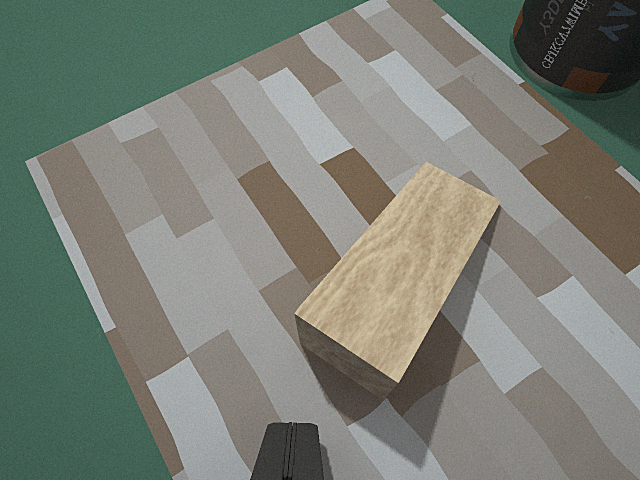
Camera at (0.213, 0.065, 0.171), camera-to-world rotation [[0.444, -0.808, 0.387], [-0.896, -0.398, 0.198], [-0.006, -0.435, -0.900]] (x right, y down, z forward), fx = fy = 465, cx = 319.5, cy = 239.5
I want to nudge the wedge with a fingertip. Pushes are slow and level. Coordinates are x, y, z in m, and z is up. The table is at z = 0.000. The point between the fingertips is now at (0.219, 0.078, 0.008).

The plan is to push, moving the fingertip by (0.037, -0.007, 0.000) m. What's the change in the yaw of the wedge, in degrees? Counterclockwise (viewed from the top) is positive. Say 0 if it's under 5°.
0

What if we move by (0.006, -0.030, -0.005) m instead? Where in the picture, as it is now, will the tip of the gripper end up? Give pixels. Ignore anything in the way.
(382, 454)
